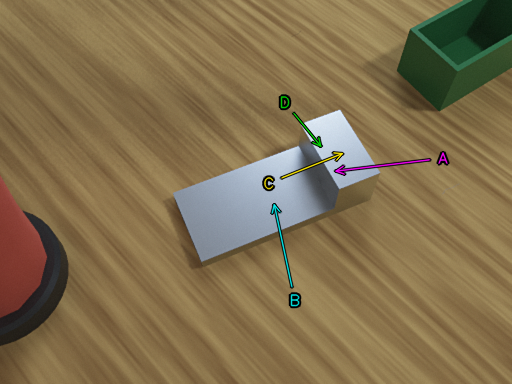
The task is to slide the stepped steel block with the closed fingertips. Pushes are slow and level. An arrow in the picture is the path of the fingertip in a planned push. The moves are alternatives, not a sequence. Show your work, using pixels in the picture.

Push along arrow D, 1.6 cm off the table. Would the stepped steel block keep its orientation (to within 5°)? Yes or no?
Center of mass: (297, 181)
Path: (293, 113) to (320, 146)
Looking along the push, its line passes 3.0 cm left of the center of mass.
Pushing on the left turns it clockwise.
Answer: No

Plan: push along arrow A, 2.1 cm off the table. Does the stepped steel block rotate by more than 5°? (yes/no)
Center of mass: (297, 181)
Path: (429, 159) to (336, 171)
The line of the push goes through the center of mass.
That leaves almost no lever to turn it.
Answer: no
